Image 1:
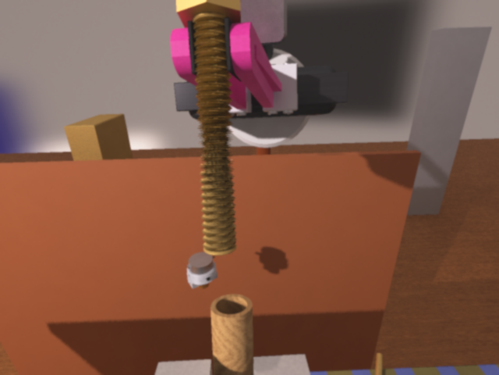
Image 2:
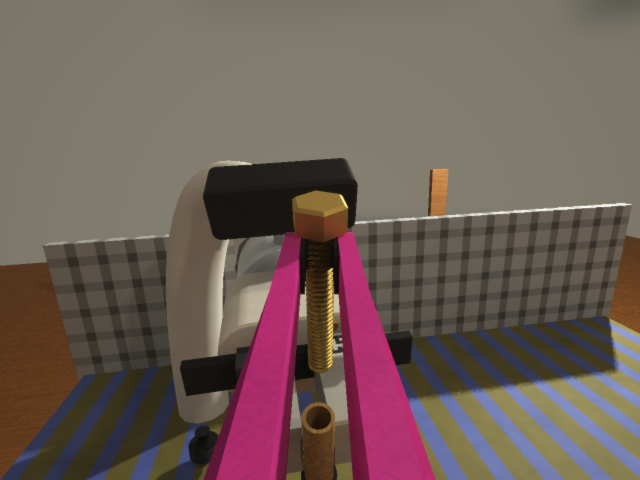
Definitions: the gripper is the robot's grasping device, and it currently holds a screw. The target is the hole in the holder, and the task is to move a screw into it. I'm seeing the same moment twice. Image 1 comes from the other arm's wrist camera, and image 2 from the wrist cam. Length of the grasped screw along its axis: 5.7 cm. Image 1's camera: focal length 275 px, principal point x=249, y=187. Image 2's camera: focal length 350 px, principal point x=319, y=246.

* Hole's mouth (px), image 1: x=231, y=304
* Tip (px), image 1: x=220, y=249
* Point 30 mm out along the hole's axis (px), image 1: x=227, y=194
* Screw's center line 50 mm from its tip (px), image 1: x=210, y=19
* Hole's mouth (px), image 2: x=318, y=417
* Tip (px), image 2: x=320, y=363
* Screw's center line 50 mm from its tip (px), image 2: x=319, y=227
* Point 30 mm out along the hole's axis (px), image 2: x=317, y=355
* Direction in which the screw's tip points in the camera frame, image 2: [0.01, 0.85, 0.52]
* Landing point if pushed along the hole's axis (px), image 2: x=320, y=398
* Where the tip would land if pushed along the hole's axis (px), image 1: x=223, y=320
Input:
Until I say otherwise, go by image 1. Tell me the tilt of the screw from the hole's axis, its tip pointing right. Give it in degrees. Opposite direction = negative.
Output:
0.0
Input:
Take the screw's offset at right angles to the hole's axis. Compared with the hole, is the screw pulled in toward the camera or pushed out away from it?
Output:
Pulled in
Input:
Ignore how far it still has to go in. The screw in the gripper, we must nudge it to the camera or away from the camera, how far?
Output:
Away from the camera, 6.6 mm.
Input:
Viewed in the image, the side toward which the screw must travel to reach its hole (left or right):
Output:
Right
